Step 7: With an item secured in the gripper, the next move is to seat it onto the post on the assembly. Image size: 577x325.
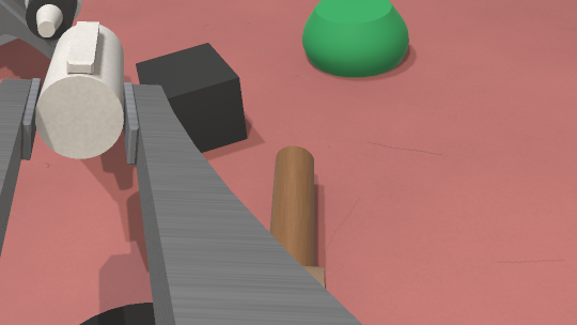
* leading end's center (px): (89, 55)
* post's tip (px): (46, 29)
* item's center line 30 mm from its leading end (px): (81, 105)
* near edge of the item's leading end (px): (93, 22)
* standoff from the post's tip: 0.19 cm
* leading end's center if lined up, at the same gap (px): (45, 31)
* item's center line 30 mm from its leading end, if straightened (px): (88, 105)
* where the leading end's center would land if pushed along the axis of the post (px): (89, 53)
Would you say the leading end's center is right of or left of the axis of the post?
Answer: right
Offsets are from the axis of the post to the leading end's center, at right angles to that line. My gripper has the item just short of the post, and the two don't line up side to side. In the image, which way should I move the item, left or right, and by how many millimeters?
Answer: Left, 10.5 mm
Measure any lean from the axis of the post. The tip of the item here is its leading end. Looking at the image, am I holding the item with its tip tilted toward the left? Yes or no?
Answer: No
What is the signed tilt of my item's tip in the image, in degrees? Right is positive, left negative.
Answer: 3°
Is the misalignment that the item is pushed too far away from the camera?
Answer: Yes
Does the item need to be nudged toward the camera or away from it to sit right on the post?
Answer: Toward it
